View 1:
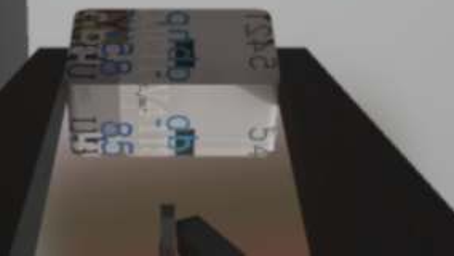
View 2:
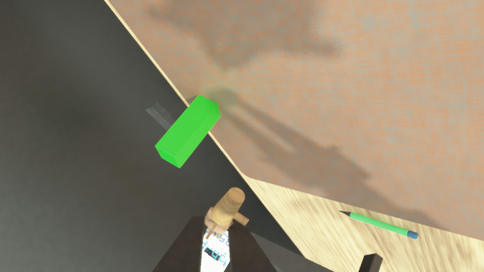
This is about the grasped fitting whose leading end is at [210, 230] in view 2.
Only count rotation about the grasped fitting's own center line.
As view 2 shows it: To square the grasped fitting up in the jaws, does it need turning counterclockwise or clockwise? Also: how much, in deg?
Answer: counterclockwise, 31.4 degrees
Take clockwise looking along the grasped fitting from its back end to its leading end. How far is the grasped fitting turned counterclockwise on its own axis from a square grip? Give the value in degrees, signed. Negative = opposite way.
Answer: -31.4
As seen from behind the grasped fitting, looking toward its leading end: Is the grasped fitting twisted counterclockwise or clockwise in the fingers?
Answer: clockwise
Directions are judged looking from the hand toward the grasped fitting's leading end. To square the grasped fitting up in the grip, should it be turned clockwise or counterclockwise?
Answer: counterclockwise
